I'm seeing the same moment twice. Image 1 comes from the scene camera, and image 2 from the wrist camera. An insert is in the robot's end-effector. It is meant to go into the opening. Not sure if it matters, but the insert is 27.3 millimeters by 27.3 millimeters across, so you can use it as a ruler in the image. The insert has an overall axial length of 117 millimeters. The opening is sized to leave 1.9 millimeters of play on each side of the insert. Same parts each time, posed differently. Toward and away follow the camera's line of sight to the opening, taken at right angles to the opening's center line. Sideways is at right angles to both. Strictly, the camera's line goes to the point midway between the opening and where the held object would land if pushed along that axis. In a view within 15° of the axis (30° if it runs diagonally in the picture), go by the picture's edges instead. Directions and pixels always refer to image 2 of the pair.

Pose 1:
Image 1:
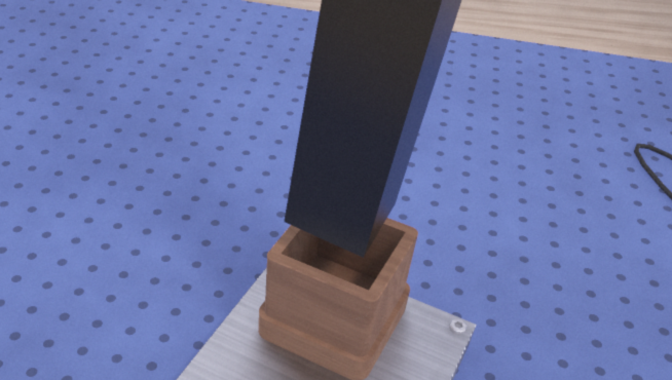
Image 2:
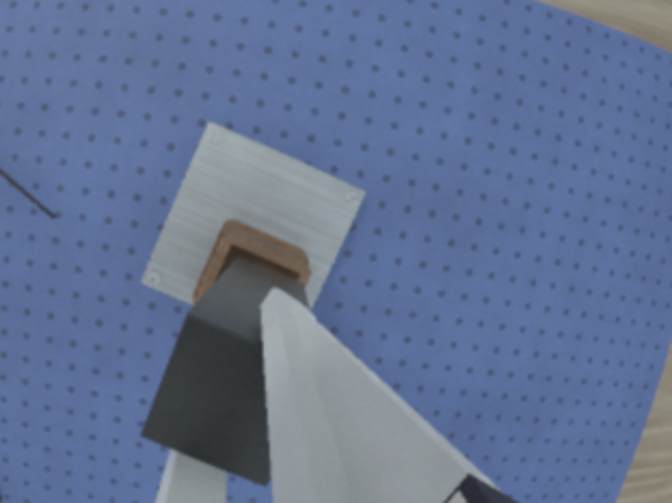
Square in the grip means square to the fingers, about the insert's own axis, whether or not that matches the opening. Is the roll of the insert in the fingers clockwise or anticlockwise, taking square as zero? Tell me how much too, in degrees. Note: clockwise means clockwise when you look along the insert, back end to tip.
anticlockwise, 12 deg

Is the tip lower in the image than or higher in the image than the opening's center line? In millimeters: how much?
lower, 1 mm

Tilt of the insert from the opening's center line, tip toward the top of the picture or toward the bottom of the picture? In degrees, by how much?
down, 4 deg
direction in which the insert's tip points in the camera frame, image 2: [0.07, -0.13, 0.99]

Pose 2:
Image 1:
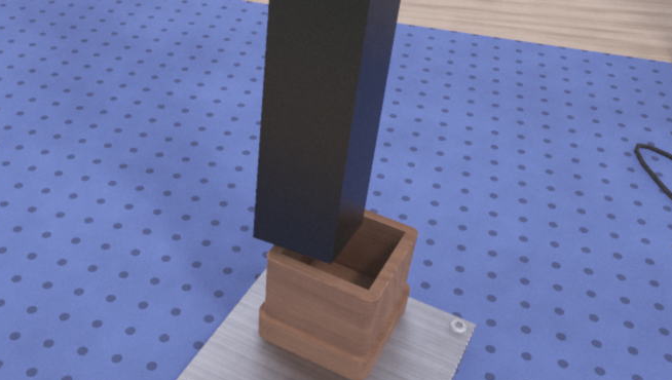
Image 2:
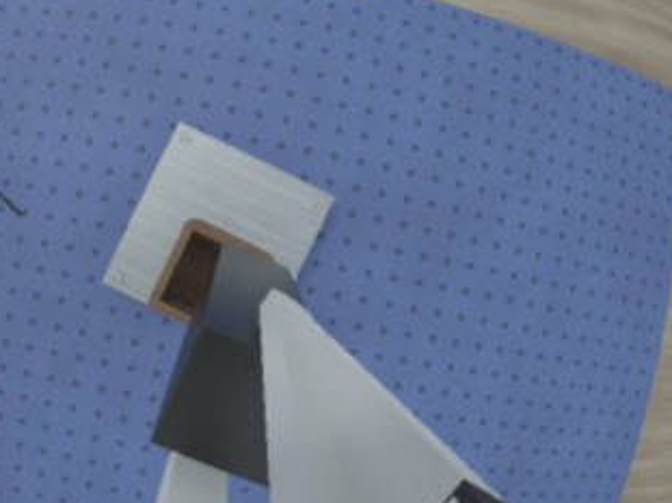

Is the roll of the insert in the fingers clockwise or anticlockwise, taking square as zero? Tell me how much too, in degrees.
anticlockwise, 10 deg

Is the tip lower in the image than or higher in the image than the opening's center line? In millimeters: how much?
lower, 1 mm

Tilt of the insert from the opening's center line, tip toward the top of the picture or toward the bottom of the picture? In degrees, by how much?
up, 9 deg
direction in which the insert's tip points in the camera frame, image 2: [0.00, -0.20, 0.98]

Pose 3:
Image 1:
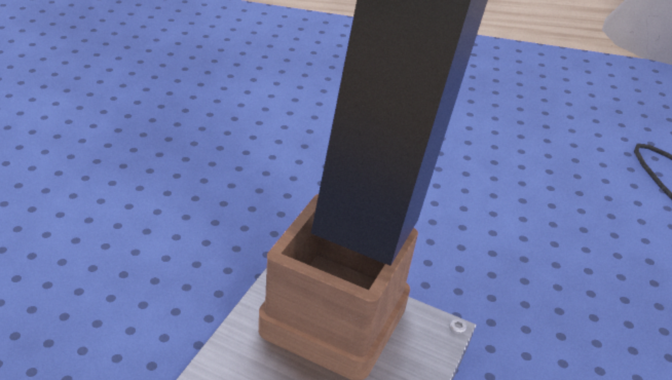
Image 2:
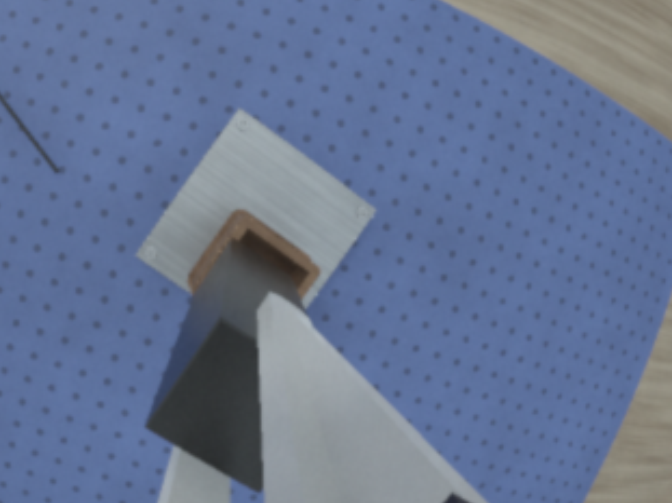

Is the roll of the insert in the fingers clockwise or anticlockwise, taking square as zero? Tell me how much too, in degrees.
0 deg

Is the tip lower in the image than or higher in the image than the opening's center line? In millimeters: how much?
0 mm

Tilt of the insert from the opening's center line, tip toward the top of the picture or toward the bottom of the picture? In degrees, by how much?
up, 3 deg
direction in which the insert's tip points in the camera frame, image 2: [0.00, -0.20, 0.98]

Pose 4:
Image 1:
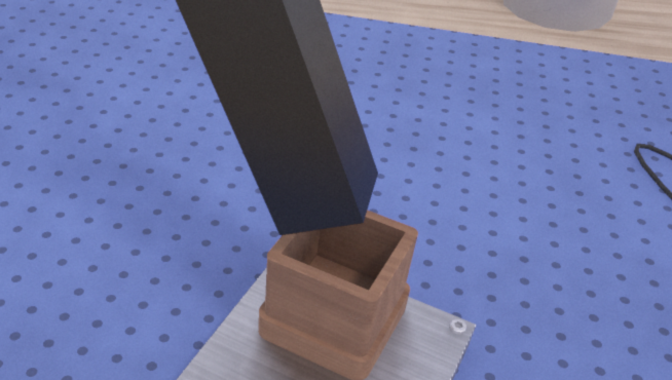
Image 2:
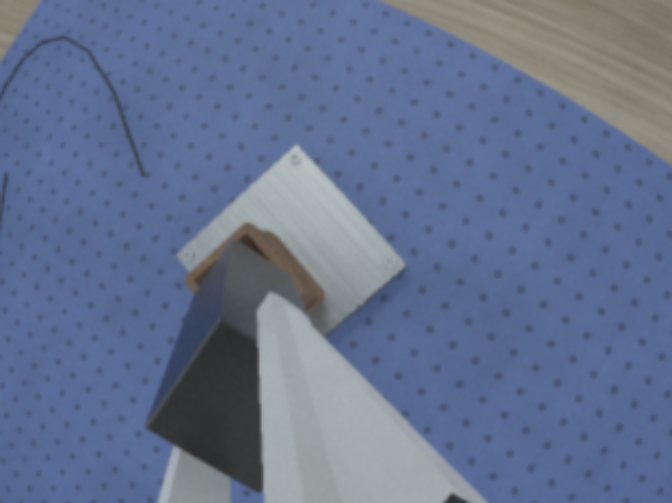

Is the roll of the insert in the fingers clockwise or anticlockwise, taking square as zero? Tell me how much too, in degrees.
0 deg

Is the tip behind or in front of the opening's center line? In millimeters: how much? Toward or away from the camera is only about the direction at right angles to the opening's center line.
in front, 6 mm

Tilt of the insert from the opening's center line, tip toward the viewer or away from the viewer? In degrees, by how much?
away, 23 deg
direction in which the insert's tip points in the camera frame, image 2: [0.00, -0.20, 0.98]

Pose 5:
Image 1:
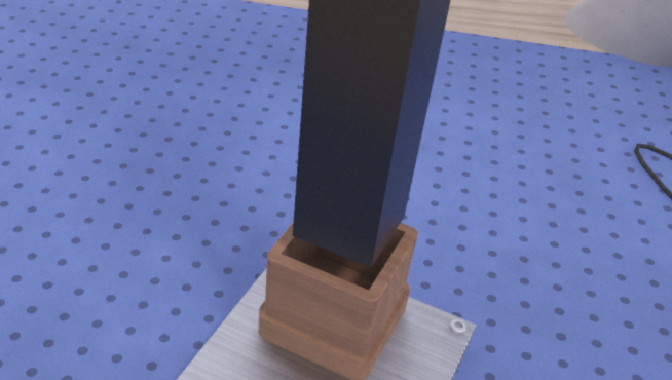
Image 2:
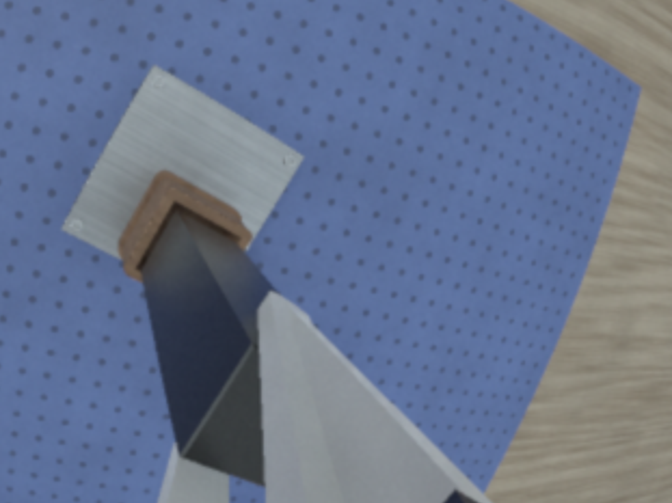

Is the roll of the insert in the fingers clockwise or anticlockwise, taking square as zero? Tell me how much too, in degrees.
anticlockwise, 3 deg

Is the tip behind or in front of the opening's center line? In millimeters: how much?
in front, 1 mm

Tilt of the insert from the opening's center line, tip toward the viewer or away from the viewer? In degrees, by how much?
0 deg
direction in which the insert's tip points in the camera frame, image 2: [-0.23, -0.32, 0.92]

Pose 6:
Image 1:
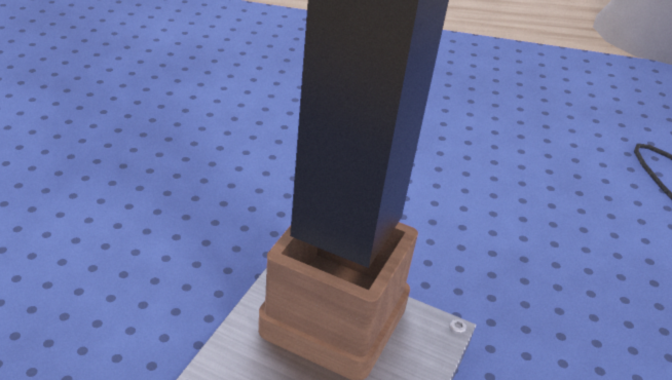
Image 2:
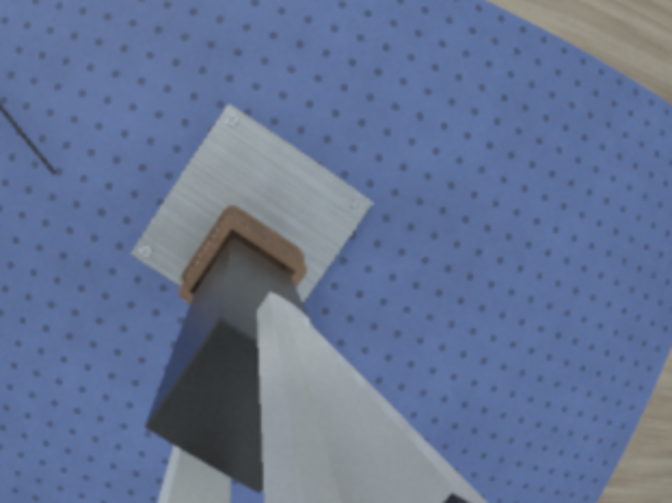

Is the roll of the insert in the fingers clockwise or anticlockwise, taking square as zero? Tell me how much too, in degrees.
0 deg

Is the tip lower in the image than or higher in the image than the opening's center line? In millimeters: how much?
0 mm

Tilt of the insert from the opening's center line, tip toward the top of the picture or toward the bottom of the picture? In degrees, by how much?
0 deg
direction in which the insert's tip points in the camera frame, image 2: [0.00, -0.20, 0.98]
